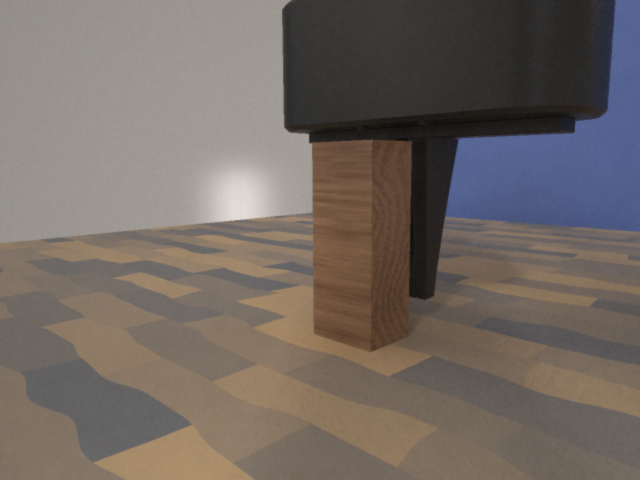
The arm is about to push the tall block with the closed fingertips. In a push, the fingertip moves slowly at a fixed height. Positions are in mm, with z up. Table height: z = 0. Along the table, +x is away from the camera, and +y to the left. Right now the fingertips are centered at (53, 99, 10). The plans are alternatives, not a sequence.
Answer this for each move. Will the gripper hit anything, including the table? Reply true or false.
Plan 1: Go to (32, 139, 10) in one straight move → true
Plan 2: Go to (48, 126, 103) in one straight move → false
